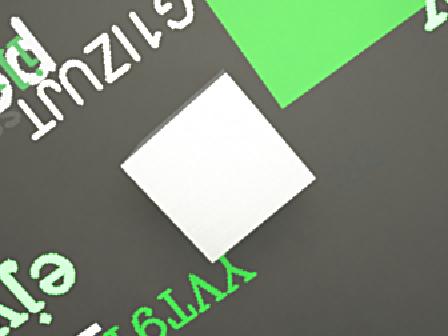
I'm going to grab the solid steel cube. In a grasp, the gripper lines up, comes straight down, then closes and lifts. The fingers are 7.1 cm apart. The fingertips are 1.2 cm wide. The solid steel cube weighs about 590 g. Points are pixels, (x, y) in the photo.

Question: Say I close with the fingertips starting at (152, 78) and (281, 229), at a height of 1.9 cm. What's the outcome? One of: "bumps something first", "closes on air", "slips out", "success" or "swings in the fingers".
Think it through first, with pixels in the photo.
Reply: Way in: clear.
The fingers overlap it by 2.3 cm from their tips.
Width at the pads: 4.1 cm
Once gripped, the pads press on it head-on.
Weight: about 590 g
Center of mass: (218, 157), 0.1 cm horizontally from the middle of where it's gripped
The pads can hold that.
Answer: success
